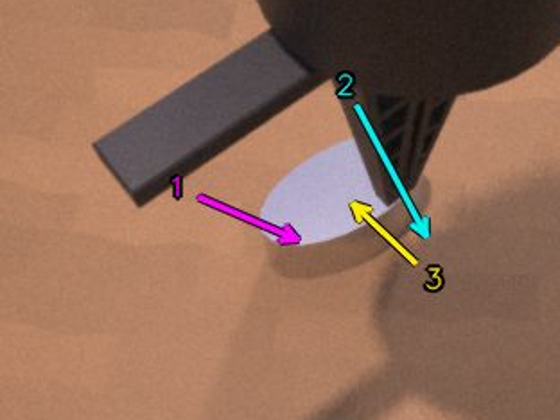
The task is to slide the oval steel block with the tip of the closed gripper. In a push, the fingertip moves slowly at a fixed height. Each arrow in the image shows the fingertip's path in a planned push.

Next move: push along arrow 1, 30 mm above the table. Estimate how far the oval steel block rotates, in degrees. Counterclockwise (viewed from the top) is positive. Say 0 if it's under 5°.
22
